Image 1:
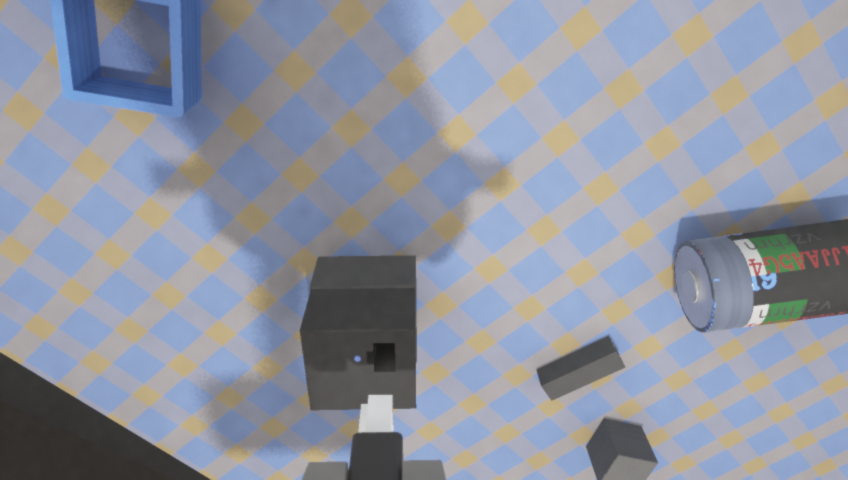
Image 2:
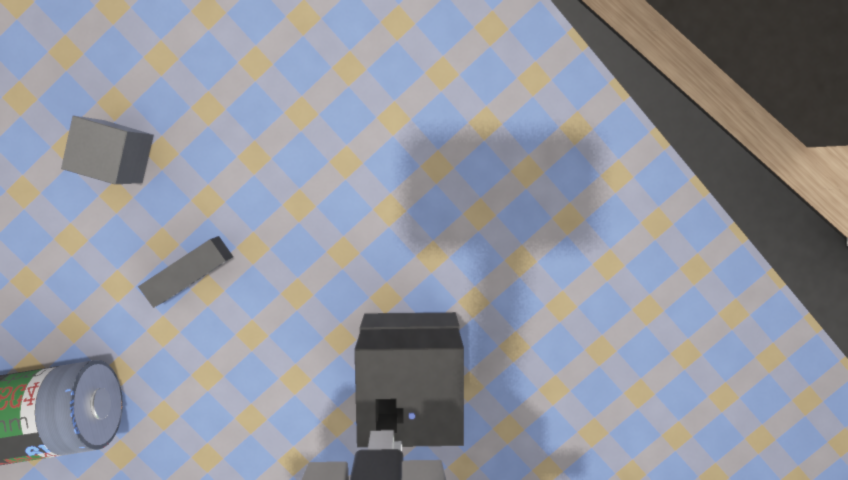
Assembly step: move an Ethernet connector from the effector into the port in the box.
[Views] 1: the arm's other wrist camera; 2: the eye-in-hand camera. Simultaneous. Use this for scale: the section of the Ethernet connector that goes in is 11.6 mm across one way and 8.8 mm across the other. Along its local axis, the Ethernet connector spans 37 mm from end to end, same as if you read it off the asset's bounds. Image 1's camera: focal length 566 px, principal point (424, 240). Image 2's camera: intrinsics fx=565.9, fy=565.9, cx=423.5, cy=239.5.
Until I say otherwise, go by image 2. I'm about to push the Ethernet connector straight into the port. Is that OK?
Yes. It's lined up and straight, so push it straight in.
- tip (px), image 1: (381, 409)
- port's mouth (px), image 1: (384, 357)
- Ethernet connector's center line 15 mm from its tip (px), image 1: (378, 452)
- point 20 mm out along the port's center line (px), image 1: (381, 404)
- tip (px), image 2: (382, 449)
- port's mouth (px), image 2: (386, 416)
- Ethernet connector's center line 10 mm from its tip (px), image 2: (380, 467)
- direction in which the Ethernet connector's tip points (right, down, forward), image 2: [-0.02, -0.13, 0.99]
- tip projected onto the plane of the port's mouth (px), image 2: (386, 416)
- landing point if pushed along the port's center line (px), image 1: (384, 357)

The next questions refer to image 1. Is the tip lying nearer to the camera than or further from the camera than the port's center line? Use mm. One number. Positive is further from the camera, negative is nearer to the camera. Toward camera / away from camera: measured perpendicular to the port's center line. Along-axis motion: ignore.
0.0
